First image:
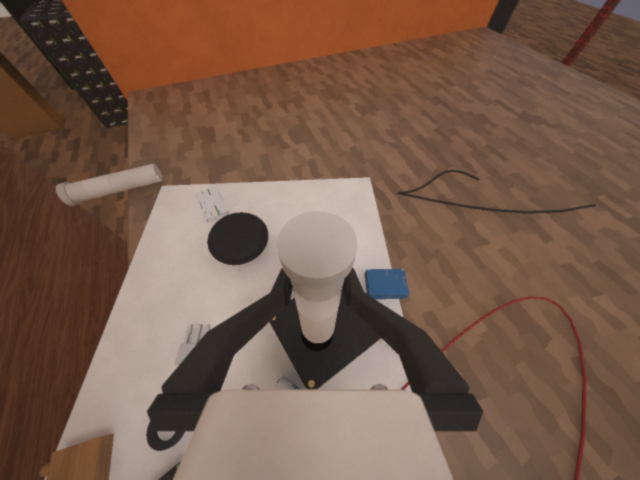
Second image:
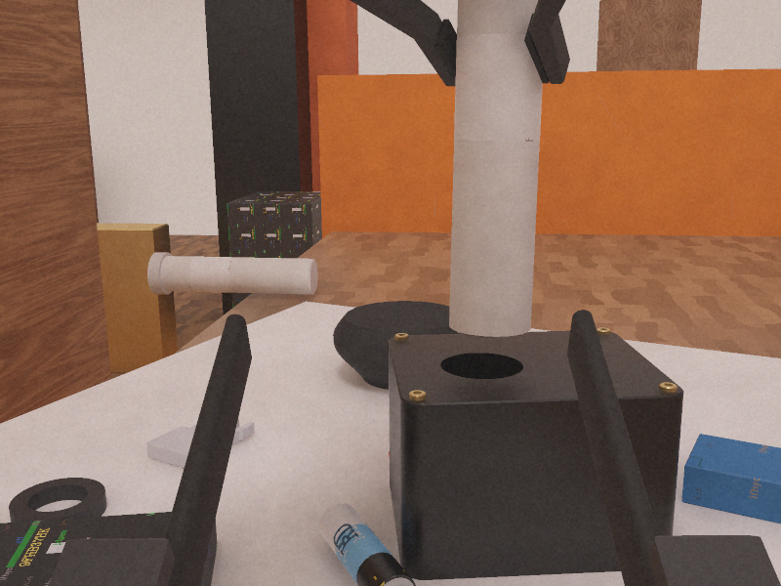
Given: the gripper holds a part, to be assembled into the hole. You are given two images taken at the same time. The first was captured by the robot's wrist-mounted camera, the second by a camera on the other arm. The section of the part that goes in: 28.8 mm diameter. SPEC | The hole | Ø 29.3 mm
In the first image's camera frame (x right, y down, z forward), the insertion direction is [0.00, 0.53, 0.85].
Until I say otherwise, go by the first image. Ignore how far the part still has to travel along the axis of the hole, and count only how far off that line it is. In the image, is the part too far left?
No
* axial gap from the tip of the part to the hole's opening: 12 mm
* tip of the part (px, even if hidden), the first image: (317, 326)
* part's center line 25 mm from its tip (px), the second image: (492, 259)
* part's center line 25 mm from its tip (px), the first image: (317, 317)
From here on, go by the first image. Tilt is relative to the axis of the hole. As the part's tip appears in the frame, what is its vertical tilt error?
Tip tilted down
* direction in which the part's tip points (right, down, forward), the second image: [-0.01, 0.98, 0.20]
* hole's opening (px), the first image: (316, 333)
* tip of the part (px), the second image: (489, 329)
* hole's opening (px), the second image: (481, 365)
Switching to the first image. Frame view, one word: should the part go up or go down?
down
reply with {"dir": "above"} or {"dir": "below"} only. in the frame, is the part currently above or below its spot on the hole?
{"dir": "above"}
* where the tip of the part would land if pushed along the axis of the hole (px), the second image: (488, 362)
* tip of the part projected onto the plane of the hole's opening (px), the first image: (318, 329)
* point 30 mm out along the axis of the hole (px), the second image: (483, 282)
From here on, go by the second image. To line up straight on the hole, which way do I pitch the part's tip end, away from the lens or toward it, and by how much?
Away from the lens, 2°
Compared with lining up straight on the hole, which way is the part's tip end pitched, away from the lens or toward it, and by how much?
Toward the lens, 2°
